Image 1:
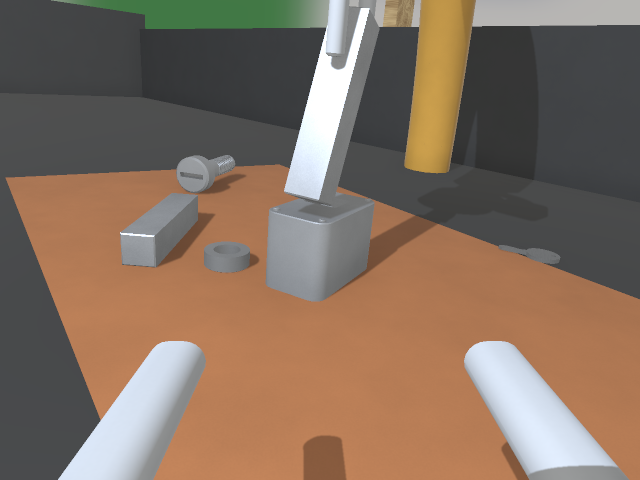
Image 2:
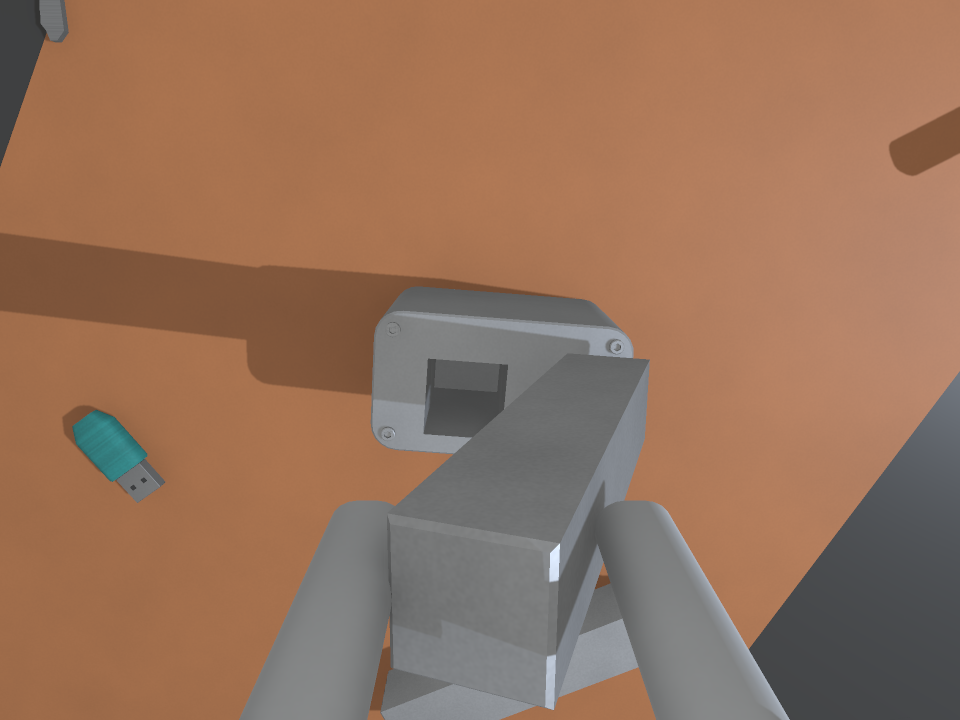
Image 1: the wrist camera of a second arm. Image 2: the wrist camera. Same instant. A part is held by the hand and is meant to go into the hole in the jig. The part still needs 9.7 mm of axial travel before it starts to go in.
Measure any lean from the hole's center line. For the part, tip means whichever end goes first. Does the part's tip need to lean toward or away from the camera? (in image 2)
It needs to lean toward the camera.
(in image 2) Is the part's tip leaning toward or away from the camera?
It's leaning away from the camera.
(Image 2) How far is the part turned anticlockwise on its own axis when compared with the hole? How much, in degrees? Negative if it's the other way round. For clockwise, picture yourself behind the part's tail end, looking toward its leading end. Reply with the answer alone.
5
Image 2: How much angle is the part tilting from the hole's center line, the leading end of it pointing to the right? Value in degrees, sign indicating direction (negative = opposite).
18
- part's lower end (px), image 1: [308, 199]
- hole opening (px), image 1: [327, 201]
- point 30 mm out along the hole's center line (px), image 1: [331, 156]
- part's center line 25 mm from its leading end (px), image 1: [319, 158]
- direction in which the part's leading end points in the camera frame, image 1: [-0.26, 0.97, 0.04]
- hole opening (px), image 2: [465, 399]
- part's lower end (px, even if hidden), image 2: [606, 395]
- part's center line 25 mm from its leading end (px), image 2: [590, 420]
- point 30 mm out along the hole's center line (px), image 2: [462, 437]
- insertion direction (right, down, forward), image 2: [0.00, -0.25, 0.97]
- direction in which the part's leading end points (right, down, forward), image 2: [0.34, -0.20, 0.92]
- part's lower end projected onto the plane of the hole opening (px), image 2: [600, 385]
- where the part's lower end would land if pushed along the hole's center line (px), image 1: [307, 215]
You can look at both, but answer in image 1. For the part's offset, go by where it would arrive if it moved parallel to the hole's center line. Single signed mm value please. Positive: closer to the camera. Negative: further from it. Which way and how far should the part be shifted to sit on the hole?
-38.1
